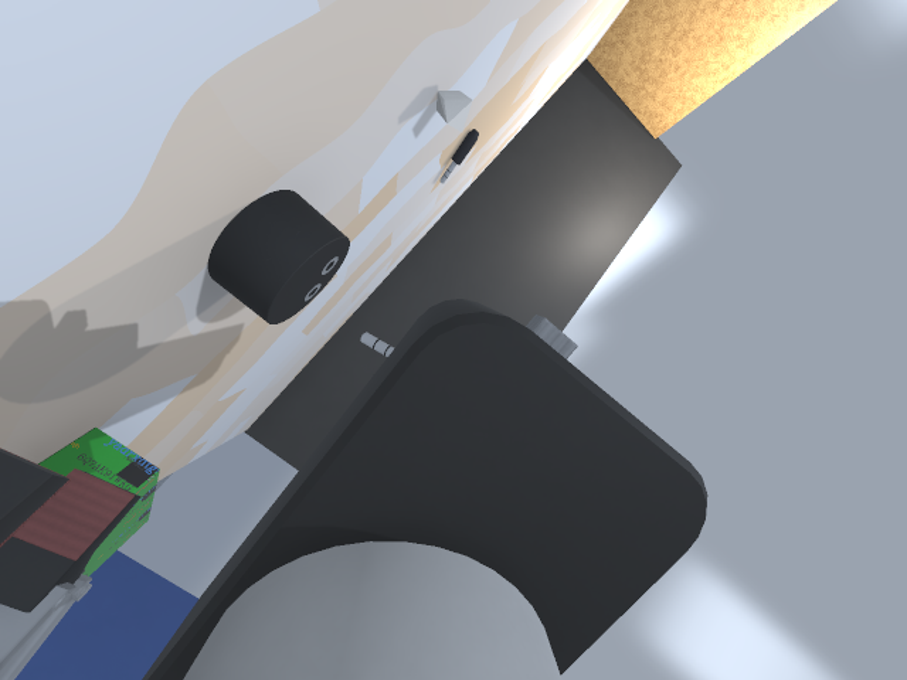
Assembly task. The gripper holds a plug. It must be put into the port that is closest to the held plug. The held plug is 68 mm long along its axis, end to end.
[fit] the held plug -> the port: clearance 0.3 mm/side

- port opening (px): (312, 292)
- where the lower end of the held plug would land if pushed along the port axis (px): (310, 292)
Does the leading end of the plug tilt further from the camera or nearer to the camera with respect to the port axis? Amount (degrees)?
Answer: Can't tell exactly from this view: somewhere between 8° further and 36° further. A closer look or another angle would help.
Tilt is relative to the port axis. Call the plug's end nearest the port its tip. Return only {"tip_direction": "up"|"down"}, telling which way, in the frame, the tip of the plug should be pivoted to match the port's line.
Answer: {"tip_direction": "up"}
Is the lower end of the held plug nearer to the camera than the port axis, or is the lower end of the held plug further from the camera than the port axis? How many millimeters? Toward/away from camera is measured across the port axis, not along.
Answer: Can't tell exactly from this view: somewhere between 6.0 mm nearer and 8.0 mm further. A closer look or another angle would help.
